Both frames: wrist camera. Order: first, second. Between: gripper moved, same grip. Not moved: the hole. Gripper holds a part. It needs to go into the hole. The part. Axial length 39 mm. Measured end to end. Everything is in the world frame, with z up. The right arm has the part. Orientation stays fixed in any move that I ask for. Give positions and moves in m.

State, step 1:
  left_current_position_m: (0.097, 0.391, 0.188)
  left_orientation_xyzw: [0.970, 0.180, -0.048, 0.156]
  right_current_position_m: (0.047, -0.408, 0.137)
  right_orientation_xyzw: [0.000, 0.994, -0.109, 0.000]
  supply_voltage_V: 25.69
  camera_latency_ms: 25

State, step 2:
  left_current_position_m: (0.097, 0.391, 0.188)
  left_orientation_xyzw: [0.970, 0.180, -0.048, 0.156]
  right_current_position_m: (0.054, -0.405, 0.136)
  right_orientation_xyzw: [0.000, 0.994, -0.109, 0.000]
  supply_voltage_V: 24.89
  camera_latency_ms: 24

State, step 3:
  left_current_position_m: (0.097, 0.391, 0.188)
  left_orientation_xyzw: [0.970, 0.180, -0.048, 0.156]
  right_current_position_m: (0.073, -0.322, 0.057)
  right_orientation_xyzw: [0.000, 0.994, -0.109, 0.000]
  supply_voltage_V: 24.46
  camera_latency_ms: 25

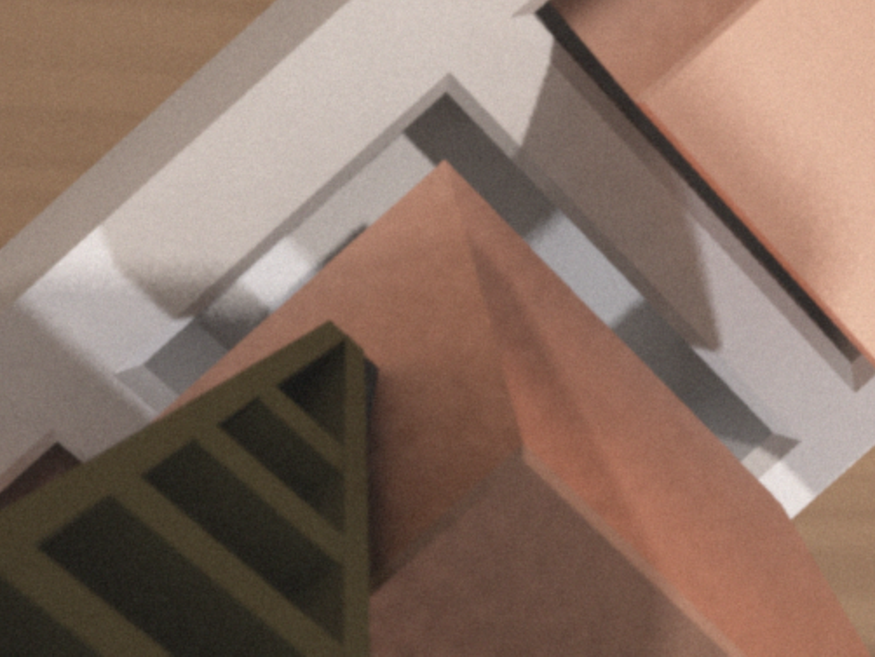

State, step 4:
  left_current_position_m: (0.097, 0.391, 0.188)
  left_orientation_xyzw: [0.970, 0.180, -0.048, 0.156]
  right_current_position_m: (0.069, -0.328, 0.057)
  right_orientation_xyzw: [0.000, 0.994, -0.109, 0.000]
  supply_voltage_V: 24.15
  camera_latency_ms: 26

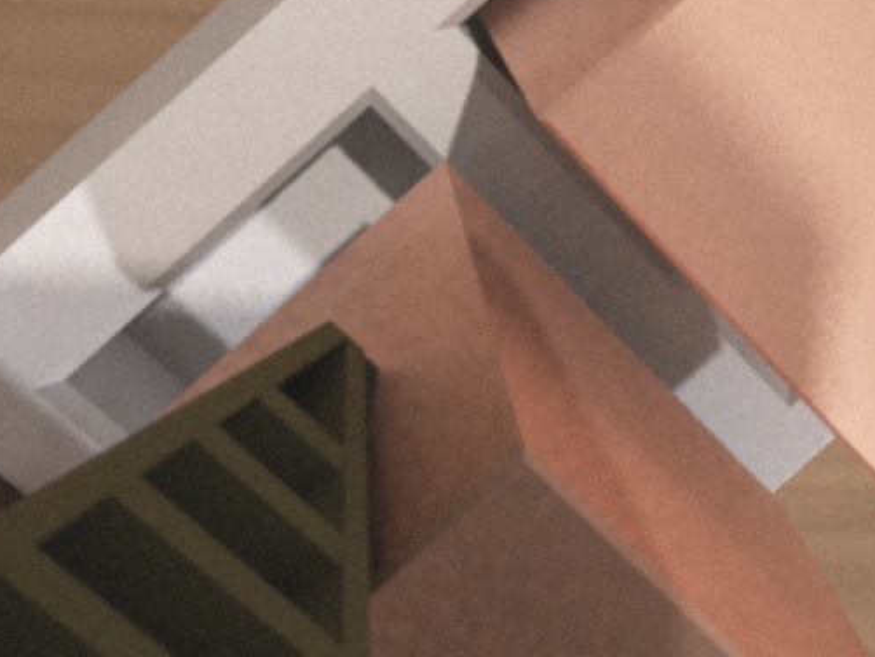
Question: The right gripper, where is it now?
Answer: (0.069, -0.328, 0.057)

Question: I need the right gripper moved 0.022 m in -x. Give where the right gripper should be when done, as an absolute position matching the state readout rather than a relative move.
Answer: (0.047, -0.328, 0.057)

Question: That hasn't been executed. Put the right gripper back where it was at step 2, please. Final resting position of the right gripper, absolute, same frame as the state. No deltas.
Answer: (0.054, -0.405, 0.136)
